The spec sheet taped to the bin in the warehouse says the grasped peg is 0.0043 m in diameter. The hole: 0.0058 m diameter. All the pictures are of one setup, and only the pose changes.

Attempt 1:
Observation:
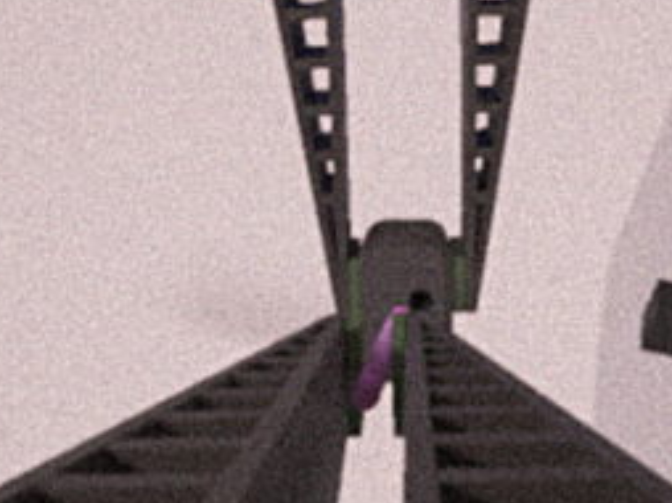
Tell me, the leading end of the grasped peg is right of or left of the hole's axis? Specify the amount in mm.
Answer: 4 mm left

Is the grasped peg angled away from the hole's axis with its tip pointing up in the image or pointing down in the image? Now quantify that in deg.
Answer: 3° down

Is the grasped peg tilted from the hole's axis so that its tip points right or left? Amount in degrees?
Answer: 4° right

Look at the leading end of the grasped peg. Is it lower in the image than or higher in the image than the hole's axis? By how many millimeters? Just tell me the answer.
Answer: 1 mm lower

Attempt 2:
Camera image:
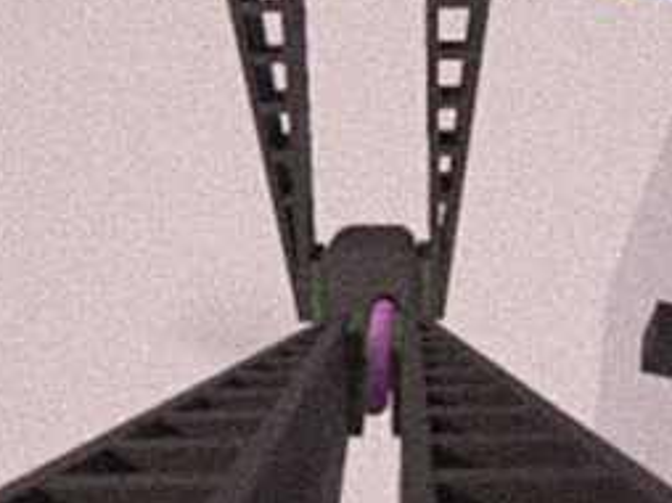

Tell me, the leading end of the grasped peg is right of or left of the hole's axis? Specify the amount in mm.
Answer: 0 mm

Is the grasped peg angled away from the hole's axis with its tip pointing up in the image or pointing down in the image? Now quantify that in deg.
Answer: 0°

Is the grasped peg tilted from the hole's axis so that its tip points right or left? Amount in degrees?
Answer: 0°

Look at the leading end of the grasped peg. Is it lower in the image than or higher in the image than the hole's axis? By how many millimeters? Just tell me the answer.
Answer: 0 mm
